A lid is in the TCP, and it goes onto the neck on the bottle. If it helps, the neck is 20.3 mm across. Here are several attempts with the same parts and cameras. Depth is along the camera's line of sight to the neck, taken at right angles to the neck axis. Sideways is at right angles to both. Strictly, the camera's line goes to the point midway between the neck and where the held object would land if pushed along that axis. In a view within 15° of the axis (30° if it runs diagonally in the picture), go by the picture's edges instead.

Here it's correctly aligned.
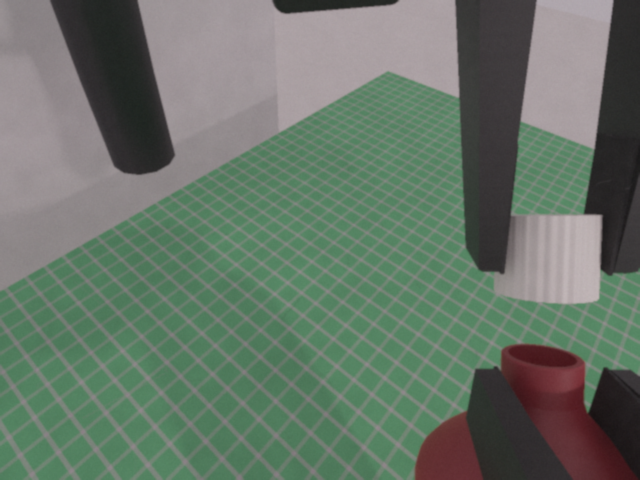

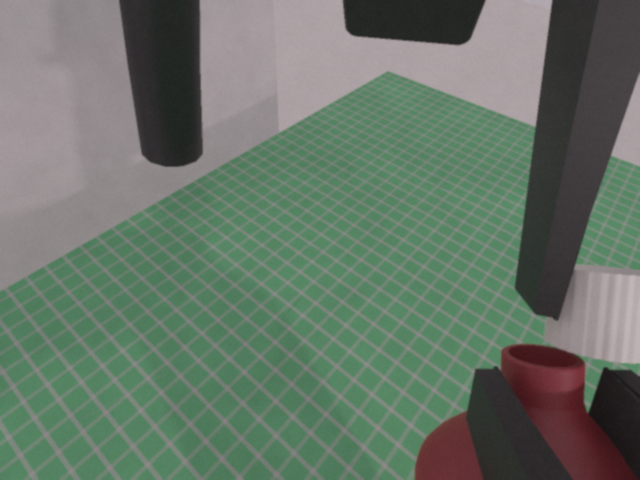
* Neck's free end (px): (541, 355)
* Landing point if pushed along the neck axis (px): (595, 356)
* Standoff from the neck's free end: 2.7 mm

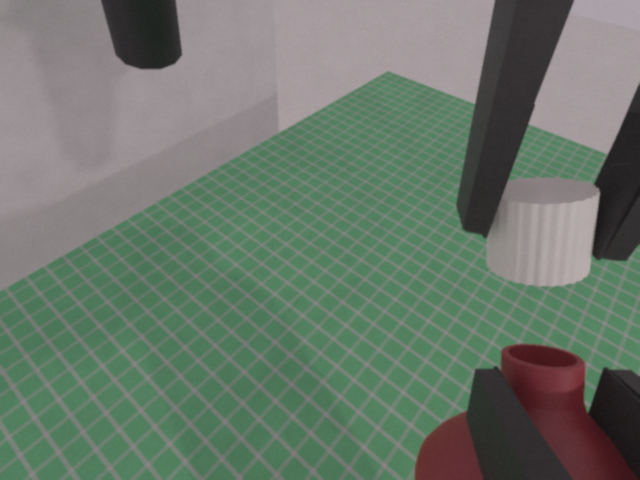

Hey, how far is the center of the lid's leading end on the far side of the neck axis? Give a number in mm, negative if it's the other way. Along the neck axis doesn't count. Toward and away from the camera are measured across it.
0.2
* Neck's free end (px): (541, 355)
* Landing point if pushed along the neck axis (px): (532, 353)
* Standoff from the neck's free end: 24.8 mm

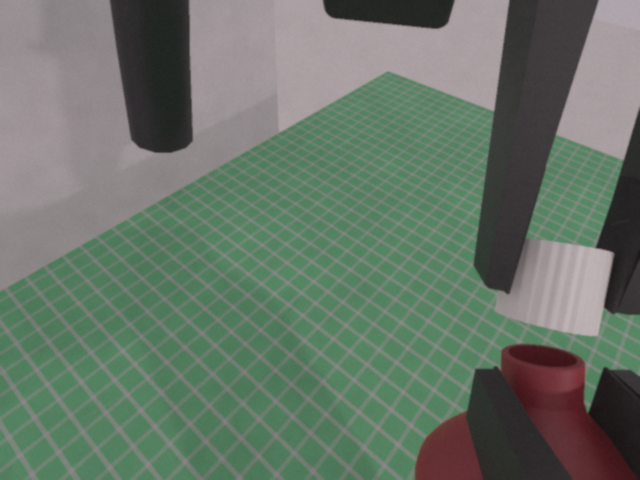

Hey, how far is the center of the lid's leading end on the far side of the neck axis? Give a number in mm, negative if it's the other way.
-0.2
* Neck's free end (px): (541, 355)
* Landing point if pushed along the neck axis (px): (542, 355)
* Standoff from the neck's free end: 9.5 mm

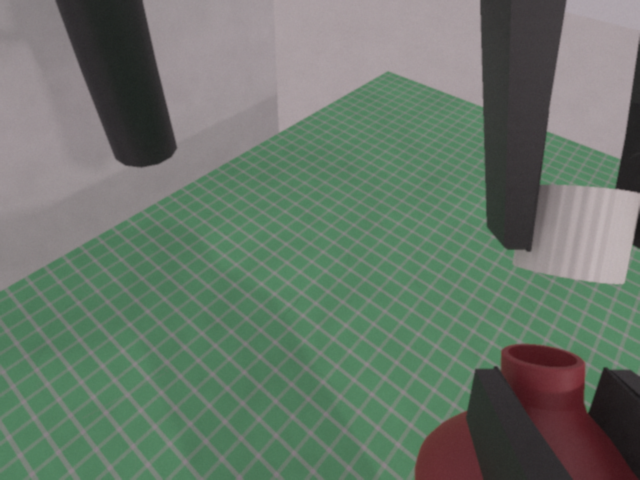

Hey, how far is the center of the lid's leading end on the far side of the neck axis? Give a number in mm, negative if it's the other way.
-3.0
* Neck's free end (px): (541, 355)
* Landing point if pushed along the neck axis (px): (561, 362)
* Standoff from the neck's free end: 23.6 mm

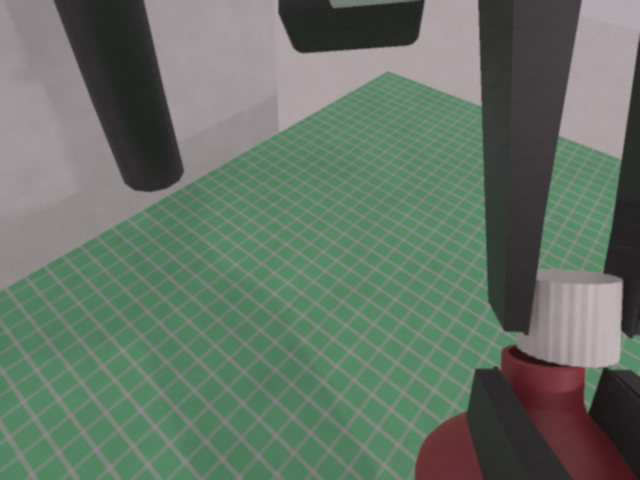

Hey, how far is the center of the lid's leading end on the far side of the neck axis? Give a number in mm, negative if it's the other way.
7.1
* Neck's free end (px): (541, 355)
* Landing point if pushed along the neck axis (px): (564, 350)
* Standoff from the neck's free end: 0.3 mm
